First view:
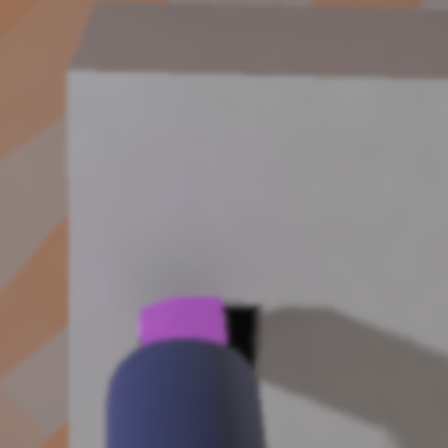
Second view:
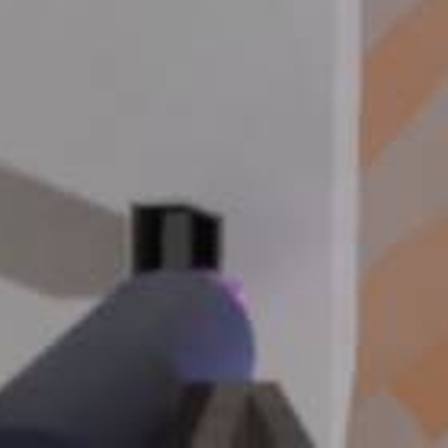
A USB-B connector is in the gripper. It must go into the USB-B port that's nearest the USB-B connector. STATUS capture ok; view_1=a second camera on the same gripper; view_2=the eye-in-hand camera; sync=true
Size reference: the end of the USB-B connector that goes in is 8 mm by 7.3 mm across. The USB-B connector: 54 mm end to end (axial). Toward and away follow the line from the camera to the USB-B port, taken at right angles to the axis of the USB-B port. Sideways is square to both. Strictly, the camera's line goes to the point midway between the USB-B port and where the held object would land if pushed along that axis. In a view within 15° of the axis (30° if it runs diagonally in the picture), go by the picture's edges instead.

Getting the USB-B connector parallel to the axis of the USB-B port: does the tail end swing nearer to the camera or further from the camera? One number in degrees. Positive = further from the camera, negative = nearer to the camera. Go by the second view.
7
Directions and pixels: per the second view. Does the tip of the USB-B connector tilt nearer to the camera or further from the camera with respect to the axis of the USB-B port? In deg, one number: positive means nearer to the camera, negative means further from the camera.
-7
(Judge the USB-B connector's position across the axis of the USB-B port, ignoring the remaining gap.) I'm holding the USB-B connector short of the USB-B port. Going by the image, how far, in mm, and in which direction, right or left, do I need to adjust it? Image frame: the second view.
4 mm, left
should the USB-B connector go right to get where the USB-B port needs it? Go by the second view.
no
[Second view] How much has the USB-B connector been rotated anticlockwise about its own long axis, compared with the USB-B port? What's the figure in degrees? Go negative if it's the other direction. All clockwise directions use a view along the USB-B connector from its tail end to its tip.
0
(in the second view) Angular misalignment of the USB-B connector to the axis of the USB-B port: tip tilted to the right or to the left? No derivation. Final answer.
right
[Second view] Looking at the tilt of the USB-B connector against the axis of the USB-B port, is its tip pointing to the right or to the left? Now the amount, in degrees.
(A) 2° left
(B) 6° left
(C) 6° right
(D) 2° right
C
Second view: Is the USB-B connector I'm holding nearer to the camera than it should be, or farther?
It's farther than it should be.
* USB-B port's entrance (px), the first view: (215, 348)
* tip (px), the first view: (180, 335)
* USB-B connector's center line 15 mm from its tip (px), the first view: (184, 416)
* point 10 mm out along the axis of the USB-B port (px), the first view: (215, 384)
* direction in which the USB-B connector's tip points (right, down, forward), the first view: [-0.04, -0.50, 0.86]
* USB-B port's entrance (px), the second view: (174, 251)
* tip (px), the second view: (201, 318)
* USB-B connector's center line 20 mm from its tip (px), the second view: (150, 378)
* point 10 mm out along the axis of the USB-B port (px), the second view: (155, 292)
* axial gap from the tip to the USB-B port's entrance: 7 mm
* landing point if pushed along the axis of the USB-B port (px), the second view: (211, 290)
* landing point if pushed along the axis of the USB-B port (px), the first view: (181, 313)
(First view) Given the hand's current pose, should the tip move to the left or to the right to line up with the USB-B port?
right
